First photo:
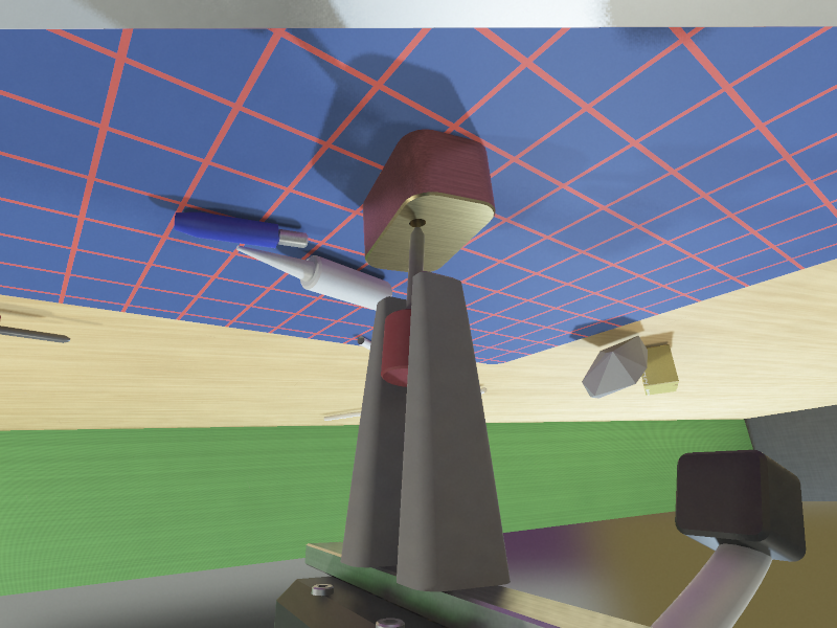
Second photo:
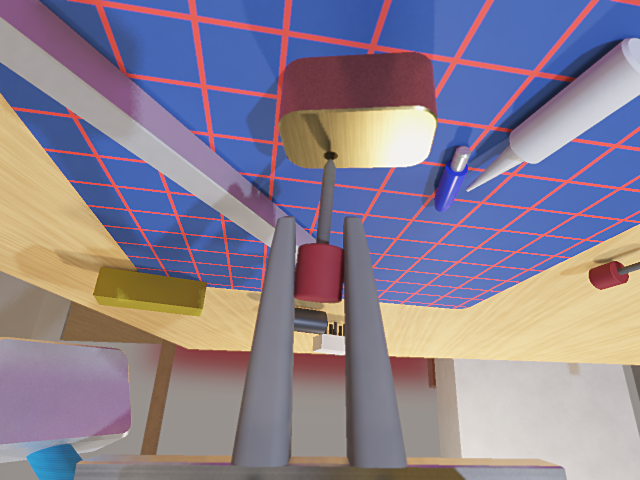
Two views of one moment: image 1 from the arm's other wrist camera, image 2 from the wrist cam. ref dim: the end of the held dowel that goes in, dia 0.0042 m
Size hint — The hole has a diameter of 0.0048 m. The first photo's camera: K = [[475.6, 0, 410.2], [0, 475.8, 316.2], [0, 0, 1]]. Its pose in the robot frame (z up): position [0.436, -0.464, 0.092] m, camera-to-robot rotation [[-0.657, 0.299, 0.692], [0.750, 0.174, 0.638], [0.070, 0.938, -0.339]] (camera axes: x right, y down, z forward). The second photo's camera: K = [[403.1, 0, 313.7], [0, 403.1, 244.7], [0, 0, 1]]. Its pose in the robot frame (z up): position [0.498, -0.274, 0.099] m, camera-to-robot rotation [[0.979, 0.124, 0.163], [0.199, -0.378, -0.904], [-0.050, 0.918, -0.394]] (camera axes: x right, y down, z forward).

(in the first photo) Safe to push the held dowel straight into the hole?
No. Swing the held dowel's back end 6 degrees right and 7 degrees away from the camera, pivoting on its tip. Then slide it straight in.
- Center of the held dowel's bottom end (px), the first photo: [417, 228]
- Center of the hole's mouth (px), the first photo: [417, 223]
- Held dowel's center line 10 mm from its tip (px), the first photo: [416, 258]
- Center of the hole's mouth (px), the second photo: [330, 155]
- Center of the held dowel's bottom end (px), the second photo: [330, 160]
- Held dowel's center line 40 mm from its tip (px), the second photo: [318, 283]
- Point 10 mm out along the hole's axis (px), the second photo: [329, 182]
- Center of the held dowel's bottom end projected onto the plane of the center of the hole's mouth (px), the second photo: [330, 155]
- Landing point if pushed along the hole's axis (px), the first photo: [417, 223]
